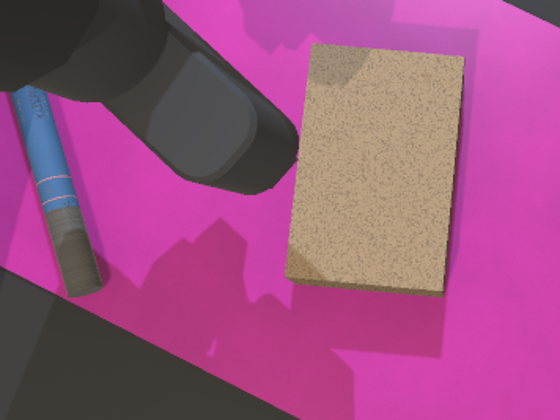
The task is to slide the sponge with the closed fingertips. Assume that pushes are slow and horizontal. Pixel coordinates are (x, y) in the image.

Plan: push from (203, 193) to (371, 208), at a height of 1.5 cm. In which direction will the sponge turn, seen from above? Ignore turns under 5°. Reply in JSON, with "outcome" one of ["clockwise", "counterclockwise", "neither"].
{"outcome": "counterclockwise"}
